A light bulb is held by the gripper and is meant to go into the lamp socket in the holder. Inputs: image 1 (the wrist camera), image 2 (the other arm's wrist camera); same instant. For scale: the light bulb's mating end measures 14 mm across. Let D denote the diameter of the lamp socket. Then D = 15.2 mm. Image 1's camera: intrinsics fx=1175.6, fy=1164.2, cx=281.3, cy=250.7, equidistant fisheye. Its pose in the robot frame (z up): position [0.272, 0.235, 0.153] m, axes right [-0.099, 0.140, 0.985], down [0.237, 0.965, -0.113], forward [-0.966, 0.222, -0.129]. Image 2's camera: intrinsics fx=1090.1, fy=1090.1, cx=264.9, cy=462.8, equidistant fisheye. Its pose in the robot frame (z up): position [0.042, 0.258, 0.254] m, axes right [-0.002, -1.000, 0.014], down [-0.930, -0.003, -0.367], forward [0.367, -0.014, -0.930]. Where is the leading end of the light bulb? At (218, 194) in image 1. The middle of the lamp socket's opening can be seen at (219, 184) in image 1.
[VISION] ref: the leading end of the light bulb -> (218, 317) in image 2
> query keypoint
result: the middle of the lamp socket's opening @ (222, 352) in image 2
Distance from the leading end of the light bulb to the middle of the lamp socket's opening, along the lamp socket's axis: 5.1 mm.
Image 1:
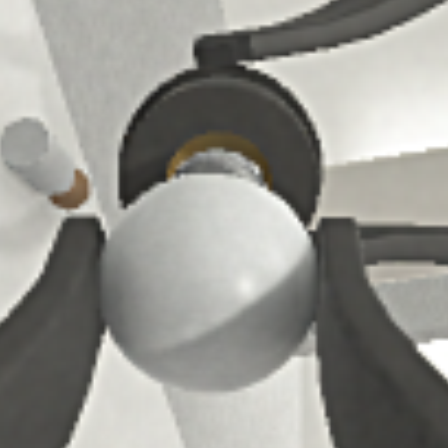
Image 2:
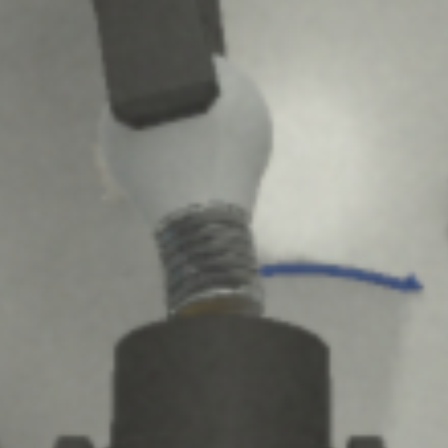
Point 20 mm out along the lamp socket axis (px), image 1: (216, 210)
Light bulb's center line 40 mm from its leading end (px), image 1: (204, 323)
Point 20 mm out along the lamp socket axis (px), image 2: (224, 218)
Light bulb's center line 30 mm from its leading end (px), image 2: (186, 135)
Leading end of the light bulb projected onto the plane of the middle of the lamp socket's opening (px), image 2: (218, 352)
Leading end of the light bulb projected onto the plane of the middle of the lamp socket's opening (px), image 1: (218, 188)
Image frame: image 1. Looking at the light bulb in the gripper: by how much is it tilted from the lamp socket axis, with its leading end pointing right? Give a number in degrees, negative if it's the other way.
1
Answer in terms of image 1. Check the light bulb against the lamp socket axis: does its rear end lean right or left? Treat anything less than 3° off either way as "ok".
ok
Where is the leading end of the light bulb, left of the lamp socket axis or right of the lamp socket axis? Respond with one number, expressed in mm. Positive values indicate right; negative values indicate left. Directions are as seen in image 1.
-0.1
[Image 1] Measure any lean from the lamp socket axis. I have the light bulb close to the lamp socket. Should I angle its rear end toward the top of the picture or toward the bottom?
Top
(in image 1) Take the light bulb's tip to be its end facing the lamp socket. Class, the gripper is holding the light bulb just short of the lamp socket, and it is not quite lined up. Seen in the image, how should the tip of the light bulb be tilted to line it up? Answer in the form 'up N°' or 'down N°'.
down 10°
